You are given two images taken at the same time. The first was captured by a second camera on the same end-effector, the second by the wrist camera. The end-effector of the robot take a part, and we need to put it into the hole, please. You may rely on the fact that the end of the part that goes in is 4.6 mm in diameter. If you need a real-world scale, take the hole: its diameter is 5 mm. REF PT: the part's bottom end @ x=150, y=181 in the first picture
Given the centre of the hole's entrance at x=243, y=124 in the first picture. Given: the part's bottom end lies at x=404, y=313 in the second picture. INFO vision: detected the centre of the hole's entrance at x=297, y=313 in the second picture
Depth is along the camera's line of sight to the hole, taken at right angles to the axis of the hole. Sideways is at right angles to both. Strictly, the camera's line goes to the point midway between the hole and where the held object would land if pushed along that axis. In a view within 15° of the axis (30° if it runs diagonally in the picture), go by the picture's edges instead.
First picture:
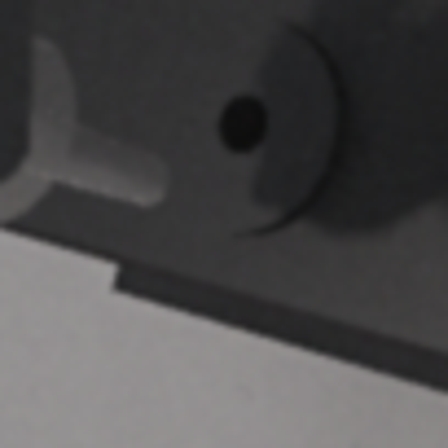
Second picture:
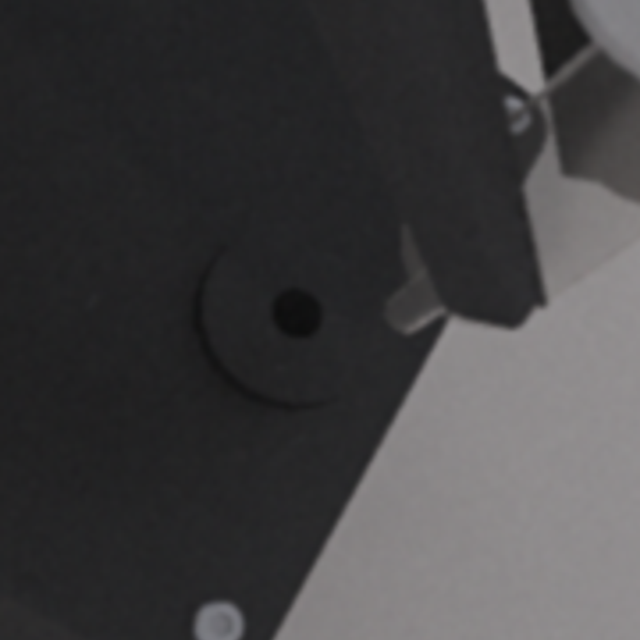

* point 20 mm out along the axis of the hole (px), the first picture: x=93, y=83
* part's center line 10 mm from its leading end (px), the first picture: x=67, y=152
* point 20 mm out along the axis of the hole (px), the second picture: x=395, y=245
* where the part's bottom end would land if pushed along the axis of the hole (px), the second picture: x=352, y=346
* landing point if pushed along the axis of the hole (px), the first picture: x=227, y=197
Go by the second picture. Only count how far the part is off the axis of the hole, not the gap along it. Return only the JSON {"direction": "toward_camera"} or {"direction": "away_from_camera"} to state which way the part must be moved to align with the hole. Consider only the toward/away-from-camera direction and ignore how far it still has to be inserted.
{"direction": "toward_camera"}
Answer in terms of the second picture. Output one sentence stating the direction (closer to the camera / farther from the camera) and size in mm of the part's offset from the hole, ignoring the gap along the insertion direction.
The part is 3 mm farther from the camera.
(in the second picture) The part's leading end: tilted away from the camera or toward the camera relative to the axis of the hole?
away
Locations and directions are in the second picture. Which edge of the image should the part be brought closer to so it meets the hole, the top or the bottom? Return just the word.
top
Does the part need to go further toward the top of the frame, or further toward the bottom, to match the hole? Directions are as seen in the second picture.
Further toward the top
